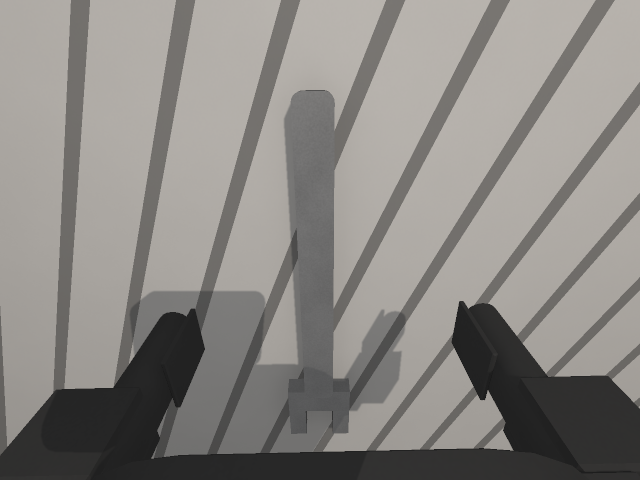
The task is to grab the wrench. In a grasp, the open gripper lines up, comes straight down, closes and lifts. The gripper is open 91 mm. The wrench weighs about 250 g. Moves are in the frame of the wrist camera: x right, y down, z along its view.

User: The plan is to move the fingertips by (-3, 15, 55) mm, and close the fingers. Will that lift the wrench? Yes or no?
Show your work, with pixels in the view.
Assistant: Open fingertips: (232, 328) and (404, 324)
Their height above the table: 2 mm
Way in: clear.
The fingers overlap it by 7 mm from their tips.
Width at the pads: 15 mm
Once gripped, the pads press on it head-on.
Weight: about 250 g
Center of mass: (317, 316), 9 mm horizontally from the middle of where it's gripped
The pads can hold that.
Answer: Yes

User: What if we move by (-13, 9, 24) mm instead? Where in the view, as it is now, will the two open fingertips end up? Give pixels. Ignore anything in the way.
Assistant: (191, 333) and (401, 328)

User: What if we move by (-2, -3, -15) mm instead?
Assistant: (176, 332) and (468, 324)
